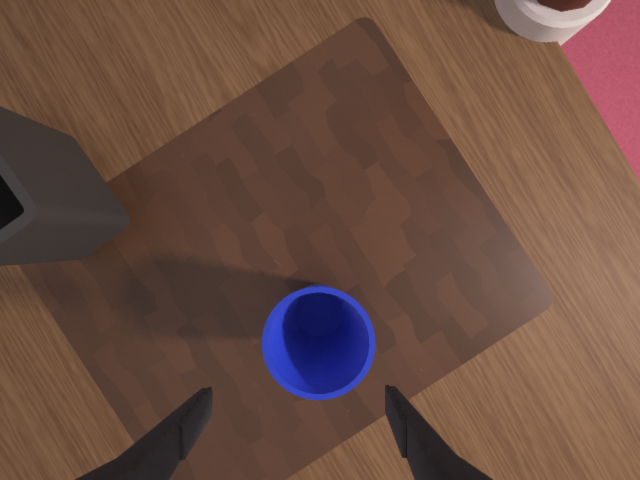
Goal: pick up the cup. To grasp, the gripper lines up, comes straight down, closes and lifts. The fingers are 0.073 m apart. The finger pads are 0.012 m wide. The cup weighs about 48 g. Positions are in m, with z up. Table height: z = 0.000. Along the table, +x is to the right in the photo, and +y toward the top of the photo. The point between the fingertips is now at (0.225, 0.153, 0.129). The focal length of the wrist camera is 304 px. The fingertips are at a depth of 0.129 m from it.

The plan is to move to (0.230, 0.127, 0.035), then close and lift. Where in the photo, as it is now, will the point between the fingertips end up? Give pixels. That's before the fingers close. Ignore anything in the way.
(315, 367)

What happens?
It slips out as the fingers close.
